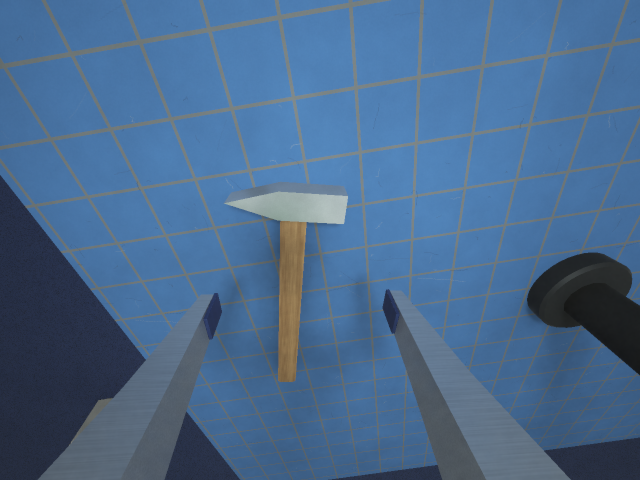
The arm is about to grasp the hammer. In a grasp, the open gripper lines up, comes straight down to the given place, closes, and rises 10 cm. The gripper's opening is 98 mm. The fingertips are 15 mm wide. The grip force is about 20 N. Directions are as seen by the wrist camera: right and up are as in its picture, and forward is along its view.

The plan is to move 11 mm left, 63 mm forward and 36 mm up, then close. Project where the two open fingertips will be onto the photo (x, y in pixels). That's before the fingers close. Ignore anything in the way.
[235, 240] and [352, 239]

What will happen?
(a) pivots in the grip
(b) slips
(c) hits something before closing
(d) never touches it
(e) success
e
